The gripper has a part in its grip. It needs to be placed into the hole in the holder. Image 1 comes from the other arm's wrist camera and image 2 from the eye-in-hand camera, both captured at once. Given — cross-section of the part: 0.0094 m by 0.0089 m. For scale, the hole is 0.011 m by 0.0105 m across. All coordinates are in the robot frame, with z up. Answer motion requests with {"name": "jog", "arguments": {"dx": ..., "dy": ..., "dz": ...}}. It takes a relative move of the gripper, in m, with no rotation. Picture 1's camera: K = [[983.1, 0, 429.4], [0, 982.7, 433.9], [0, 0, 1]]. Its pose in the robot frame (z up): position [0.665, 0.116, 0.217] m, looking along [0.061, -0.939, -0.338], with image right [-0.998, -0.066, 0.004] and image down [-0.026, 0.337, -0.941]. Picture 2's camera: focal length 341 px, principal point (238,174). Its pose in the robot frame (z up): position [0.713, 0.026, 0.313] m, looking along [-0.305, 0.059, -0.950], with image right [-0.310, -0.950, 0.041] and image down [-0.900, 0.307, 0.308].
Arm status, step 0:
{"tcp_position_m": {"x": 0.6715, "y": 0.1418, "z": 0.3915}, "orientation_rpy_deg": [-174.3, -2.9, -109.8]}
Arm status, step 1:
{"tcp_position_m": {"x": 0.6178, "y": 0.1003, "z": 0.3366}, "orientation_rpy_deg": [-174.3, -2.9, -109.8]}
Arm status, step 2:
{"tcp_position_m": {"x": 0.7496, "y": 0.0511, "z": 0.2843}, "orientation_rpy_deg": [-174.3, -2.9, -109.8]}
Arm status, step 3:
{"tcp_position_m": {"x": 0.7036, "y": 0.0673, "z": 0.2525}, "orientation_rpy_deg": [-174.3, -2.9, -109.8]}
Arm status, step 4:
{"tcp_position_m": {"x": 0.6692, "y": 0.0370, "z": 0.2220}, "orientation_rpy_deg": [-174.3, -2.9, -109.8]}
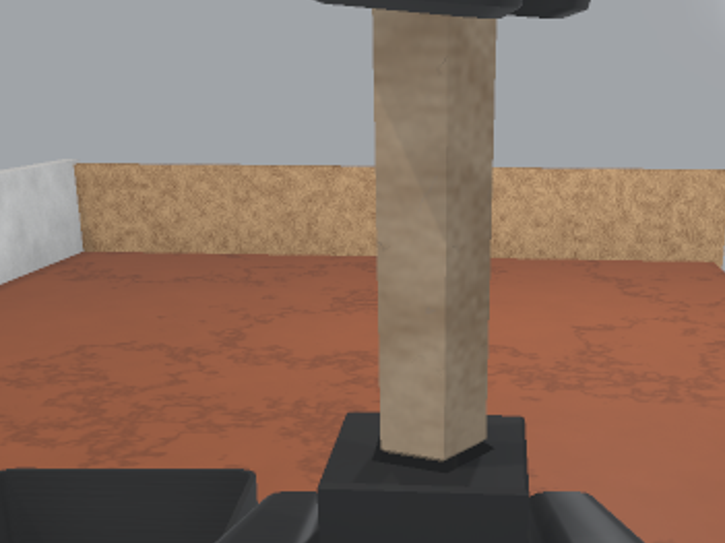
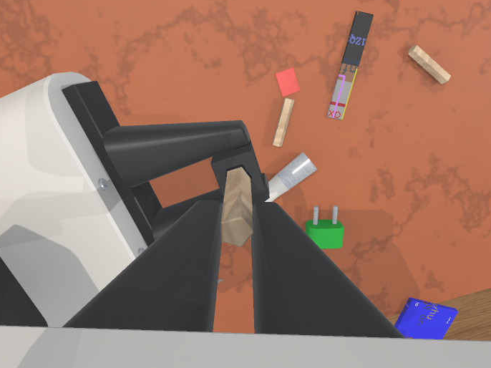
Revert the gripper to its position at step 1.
{"name": "jog", "arguments": {"dx": -0.0514, "dy": 0.0633, "dz": 0.1146}}
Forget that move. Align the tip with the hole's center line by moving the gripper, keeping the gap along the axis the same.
{"name": "jog", "arguments": {"dx": 0.0000, "dy": 0.0000, "dz": 0.0000}}
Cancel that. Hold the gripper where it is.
{"name": "jog", "arguments": {"dx": 0.0000, "dy": 0.0000, "dz": 0.0000}}
